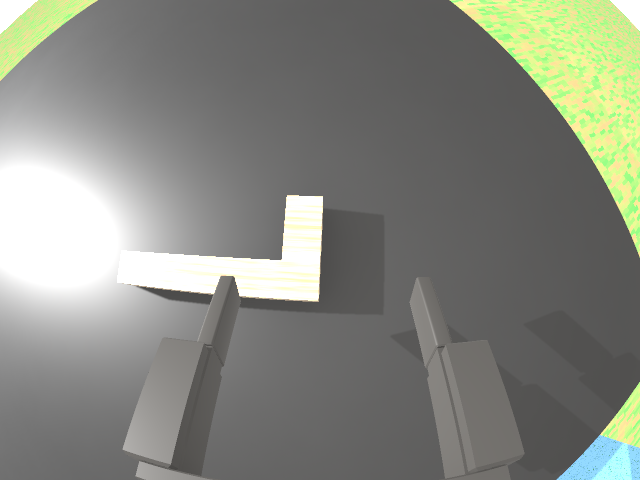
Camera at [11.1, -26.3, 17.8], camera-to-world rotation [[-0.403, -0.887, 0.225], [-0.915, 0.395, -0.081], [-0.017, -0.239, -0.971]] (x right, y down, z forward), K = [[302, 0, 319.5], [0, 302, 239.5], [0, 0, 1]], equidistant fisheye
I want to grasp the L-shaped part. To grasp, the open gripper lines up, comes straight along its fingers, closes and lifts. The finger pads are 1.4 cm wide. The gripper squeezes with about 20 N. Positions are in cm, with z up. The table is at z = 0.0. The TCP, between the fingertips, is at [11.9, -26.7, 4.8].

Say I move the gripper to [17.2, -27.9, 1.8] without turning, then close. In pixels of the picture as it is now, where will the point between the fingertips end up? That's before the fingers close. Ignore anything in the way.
[307, 201]

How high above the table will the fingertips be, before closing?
1.8 cm

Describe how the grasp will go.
It's held firmly, and lifts cleanly.
